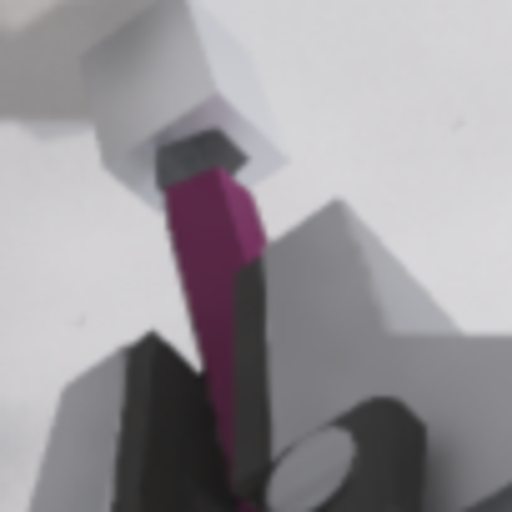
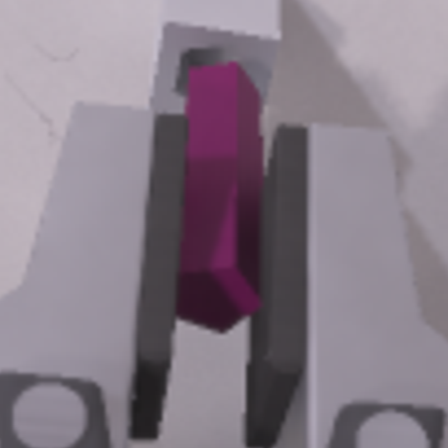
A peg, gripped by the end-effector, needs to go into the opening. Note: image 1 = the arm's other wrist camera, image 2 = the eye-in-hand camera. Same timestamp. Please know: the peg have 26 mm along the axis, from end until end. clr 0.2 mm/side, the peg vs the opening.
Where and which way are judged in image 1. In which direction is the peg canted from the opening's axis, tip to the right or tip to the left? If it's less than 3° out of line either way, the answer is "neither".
neither
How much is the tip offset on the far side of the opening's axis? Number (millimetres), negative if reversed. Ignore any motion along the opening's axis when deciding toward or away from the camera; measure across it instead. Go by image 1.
0.7
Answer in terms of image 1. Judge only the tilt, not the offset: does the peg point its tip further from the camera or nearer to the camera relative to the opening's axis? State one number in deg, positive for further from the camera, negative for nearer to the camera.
2
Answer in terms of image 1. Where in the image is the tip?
[204, 202]
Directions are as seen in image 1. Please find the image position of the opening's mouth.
[198, 165]
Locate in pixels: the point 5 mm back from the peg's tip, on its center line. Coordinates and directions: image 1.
[218, 252]
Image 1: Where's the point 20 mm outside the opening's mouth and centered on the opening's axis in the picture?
[264, 385]
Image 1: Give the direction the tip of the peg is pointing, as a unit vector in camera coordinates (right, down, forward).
[-0.19, -0.69, 0.70]
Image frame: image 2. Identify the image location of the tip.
[220, 92]
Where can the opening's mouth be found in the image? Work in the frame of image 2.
[212, 77]
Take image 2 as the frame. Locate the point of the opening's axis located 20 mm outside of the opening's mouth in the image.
[209, 217]
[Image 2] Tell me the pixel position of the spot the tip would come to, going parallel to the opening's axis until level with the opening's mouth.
[220, 73]
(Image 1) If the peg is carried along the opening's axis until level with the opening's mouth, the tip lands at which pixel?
[195, 173]
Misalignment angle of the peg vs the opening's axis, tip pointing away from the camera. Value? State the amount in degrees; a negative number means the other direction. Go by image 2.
-2
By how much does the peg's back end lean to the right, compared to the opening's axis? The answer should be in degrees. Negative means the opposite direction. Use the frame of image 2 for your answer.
-1
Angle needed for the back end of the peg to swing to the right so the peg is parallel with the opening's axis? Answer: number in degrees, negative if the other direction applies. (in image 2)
1
